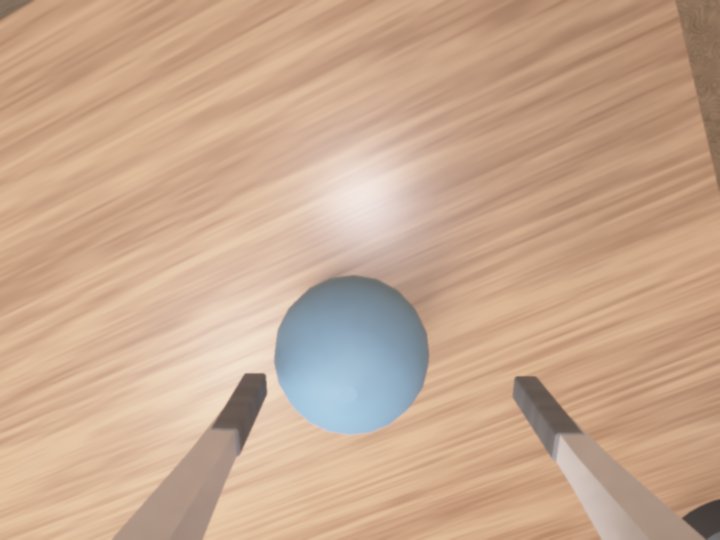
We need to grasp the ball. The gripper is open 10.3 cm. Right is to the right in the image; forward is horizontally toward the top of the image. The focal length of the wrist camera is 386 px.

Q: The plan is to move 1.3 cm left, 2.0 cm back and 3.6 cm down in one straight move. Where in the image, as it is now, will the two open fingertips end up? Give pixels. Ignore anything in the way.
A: [261, 382] and [458, 384]

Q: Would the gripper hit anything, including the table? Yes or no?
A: No
